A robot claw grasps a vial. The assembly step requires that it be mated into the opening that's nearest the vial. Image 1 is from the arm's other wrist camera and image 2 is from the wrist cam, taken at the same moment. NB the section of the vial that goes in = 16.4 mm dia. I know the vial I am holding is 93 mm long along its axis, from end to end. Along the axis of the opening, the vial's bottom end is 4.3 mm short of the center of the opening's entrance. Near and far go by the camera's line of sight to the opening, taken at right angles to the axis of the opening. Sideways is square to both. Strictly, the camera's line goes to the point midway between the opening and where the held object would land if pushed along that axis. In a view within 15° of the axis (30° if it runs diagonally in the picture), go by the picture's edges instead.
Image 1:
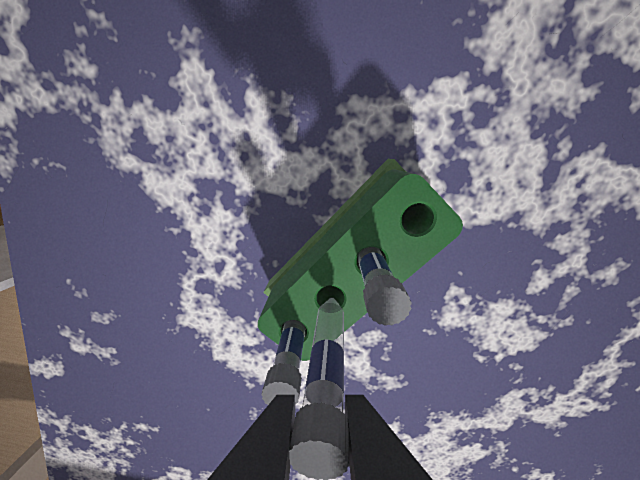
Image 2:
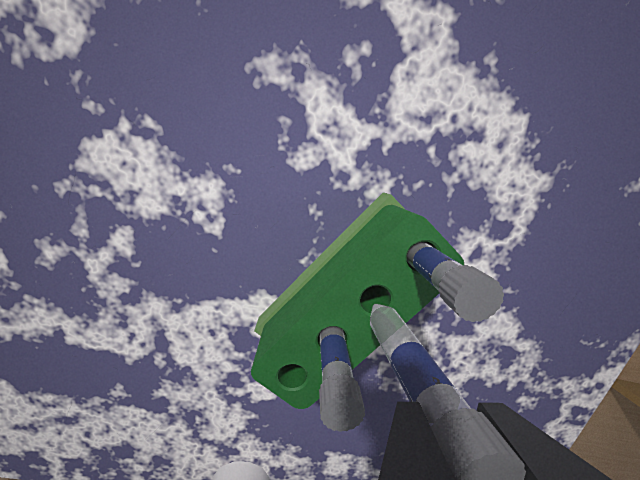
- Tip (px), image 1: (332, 300)
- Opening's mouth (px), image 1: (330, 299)
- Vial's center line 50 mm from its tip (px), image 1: (327, 358)
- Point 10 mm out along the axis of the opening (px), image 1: (330, 307)
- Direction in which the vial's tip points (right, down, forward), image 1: [0.09, -0.35, 0.93]
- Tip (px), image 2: (375, 306)
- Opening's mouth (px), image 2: (376, 300)
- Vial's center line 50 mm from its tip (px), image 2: (412, 365)
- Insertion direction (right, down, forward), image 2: [-0.04, -0.26, 0.96]
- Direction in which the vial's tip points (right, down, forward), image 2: [-0.10, -0.23, 0.97]
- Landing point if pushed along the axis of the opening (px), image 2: (374, 303)
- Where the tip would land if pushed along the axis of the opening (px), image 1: (332, 297)

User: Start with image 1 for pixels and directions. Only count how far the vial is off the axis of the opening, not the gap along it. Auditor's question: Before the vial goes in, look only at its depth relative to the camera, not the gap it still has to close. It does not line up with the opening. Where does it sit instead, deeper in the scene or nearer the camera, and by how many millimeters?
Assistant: Nearer the camera, 2 mm

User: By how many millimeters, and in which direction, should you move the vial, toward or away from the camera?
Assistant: 2 mm away from the camera

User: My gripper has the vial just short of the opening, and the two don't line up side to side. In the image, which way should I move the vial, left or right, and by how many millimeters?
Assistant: Left, 1 mm

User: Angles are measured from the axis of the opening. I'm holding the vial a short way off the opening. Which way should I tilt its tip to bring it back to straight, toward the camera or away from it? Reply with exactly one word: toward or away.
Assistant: away

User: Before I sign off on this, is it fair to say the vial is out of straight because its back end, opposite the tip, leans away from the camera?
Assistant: Yes

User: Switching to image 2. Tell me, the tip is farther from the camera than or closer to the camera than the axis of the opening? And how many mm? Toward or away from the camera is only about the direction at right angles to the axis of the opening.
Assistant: Farther, 1 mm
